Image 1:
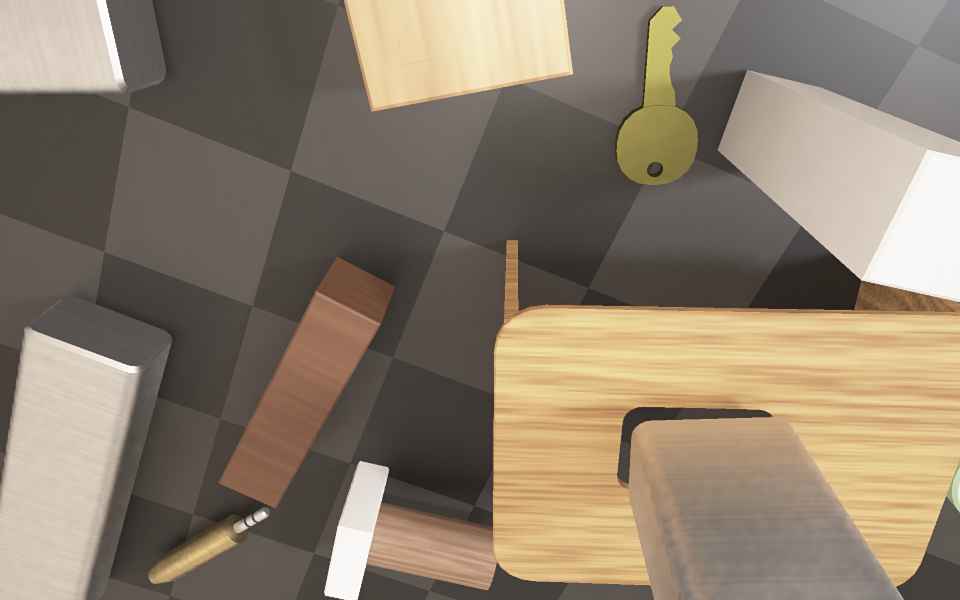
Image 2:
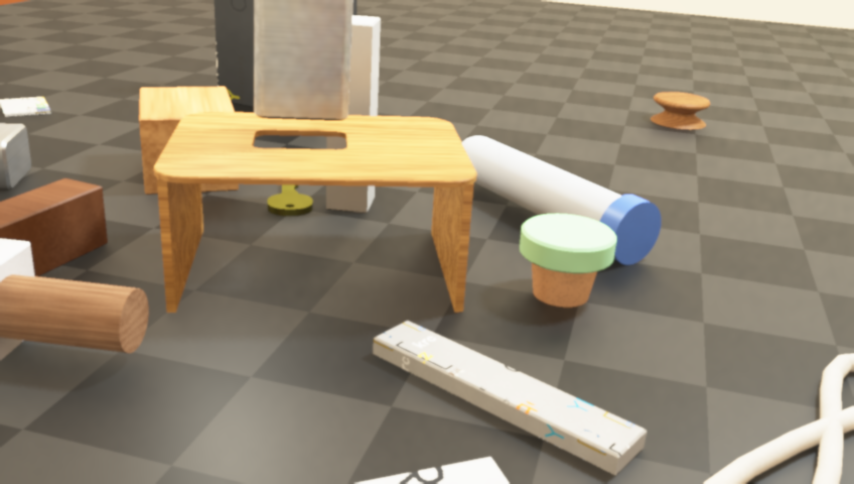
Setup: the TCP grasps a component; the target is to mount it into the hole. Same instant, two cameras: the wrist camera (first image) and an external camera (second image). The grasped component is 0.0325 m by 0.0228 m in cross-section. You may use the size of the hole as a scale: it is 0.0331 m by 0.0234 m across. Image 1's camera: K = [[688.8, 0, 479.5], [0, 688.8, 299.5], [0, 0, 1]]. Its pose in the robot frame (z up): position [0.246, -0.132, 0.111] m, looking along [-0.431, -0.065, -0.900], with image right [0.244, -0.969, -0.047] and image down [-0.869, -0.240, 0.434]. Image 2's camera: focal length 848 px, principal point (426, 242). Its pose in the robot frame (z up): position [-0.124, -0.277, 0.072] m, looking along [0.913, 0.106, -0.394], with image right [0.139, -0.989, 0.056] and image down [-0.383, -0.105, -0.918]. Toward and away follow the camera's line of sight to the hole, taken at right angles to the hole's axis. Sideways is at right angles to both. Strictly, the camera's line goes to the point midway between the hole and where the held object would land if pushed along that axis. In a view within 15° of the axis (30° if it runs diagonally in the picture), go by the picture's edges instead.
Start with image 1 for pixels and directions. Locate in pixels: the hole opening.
(693, 451)

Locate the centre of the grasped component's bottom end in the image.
(706, 460)

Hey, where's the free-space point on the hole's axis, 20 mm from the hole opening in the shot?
(717, 514)

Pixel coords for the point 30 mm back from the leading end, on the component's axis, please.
(754, 572)

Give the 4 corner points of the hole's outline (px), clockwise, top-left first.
(624, 406), (778, 410), (759, 494), (615, 489)

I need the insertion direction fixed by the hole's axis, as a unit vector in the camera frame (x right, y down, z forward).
[0.05, -0.43, 0.90]

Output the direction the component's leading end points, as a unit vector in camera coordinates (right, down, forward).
[0.02, -0.43, 0.90]

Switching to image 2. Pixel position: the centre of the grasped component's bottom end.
(301, 112)

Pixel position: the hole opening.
(300, 139)

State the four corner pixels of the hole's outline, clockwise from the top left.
(255, 129), (346, 131), (347, 150), (250, 148)

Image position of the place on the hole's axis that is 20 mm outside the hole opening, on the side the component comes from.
(300, 83)

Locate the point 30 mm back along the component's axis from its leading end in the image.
(302, 27)

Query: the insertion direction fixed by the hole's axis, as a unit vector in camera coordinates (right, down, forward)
[-0.06, 0.92, 0.39]

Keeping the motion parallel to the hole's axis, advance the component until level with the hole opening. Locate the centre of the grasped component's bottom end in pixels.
(301, 135)

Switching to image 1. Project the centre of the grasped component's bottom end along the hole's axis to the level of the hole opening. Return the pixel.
(696, 434)

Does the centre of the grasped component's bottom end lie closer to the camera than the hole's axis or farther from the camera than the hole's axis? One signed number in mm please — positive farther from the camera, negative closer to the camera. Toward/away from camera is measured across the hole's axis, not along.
-4.1

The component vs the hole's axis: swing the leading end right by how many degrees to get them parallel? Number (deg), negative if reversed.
1

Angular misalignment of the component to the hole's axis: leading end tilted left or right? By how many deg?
left, 1 degree

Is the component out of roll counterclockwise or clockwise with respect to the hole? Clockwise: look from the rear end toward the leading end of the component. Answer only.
counterclockwise

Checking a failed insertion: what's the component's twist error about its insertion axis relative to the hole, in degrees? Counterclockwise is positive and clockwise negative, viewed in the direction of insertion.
3°

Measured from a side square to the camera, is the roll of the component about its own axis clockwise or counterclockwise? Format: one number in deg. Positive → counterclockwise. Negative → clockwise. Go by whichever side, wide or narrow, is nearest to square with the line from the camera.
-23
